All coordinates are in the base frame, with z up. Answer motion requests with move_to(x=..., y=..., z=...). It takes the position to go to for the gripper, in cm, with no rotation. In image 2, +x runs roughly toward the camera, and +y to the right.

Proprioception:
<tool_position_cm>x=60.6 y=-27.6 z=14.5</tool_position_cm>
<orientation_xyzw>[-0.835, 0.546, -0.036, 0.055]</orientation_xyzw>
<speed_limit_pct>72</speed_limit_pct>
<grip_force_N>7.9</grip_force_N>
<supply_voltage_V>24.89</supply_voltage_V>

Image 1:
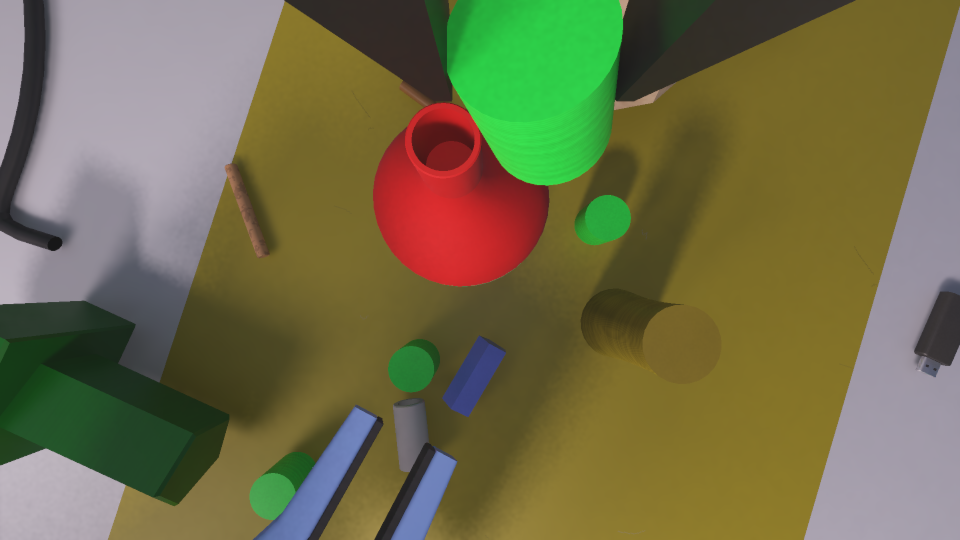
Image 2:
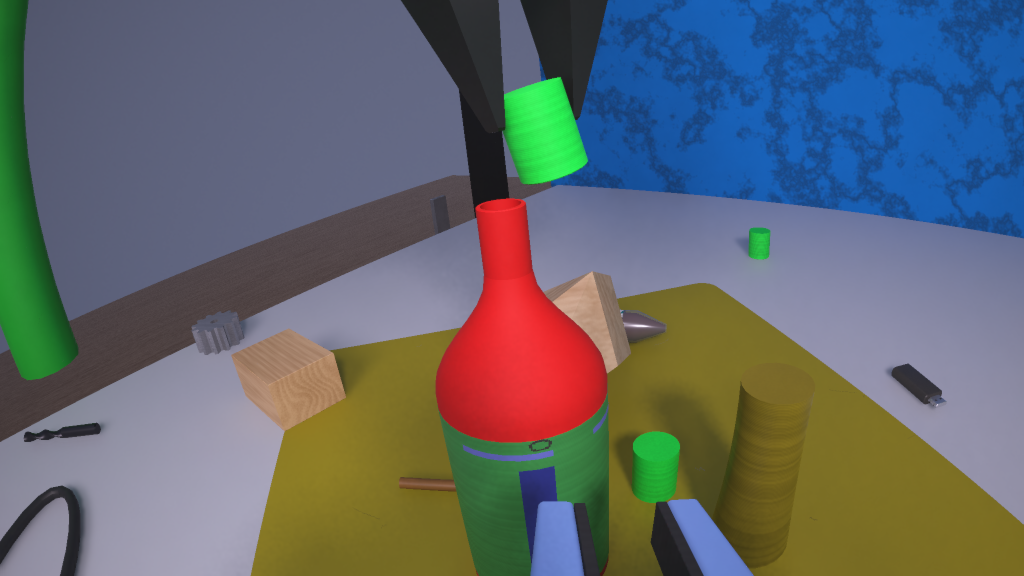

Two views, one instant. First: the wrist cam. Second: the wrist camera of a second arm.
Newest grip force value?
7.9 N
